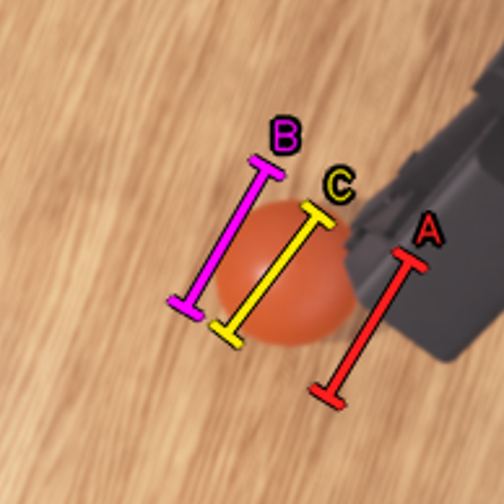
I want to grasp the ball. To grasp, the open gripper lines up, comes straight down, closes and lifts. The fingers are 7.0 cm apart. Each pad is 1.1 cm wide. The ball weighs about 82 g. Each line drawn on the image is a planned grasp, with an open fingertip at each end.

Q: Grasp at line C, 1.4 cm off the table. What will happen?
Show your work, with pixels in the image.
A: Open fingertips: (226, 334) and (317, 214)
Way in: clear.
The fingers overlap it by 5.0 cm from their tips.
Width at the pads: 6.4 cm
Once gripped, the pads press on it head-on.
Weight: about 82 g
Center of mass: (288, 273), 0.4 cm horizontally from the middle of where it's gripped
The pads can hold that.
Answer: It's held firmly, and lifts cleanly.
